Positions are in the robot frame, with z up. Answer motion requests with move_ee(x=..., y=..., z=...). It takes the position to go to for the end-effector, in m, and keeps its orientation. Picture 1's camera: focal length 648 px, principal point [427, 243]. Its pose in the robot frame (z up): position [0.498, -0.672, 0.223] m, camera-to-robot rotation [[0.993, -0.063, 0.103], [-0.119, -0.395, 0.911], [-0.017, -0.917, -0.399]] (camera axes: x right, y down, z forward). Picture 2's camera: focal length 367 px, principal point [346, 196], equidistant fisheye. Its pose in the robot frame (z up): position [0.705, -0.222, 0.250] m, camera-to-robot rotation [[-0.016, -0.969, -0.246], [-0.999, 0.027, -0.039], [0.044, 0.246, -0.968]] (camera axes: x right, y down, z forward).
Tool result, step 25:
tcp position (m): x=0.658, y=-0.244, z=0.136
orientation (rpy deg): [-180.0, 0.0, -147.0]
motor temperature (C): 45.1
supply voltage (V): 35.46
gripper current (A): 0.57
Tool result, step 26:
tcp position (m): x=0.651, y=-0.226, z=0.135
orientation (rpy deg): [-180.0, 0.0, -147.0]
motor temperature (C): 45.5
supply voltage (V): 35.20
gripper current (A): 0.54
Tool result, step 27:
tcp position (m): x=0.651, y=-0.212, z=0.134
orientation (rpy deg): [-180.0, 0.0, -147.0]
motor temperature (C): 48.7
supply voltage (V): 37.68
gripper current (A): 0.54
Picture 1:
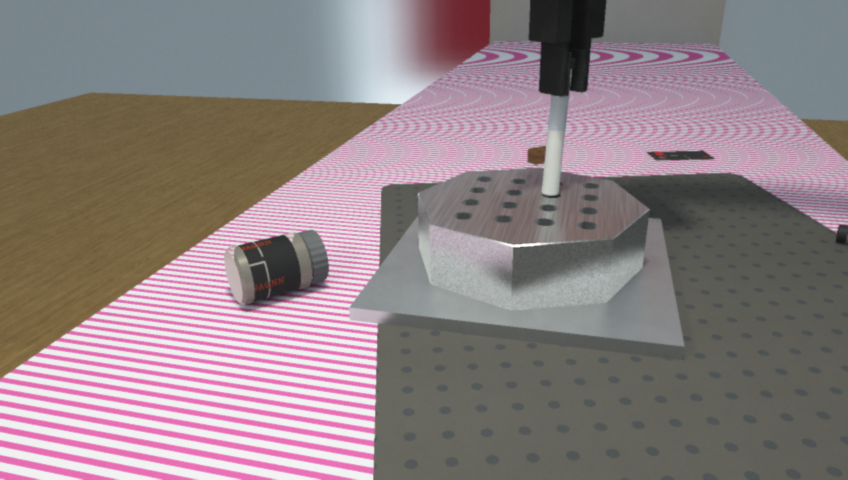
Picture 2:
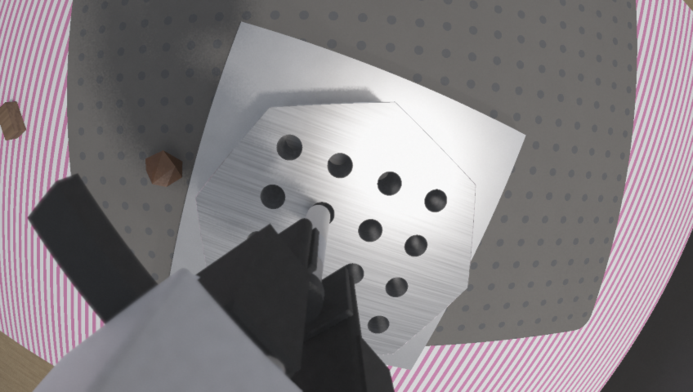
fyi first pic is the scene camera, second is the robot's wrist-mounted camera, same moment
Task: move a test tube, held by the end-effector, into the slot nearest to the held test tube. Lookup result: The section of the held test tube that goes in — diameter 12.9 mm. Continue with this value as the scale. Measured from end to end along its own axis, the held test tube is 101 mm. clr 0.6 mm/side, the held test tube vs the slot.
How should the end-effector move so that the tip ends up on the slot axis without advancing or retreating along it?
move_ee(x=0.652, y=-0.214, z=0.134)

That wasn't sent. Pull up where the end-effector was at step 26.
x=0.651, y=-0.226, z=0.135

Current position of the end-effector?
x=0.651, y=-0.212, z=0.134

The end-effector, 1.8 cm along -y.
move_ee(x=0.651, y=-0.230, z=0.134)

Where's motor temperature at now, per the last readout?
48.7 C
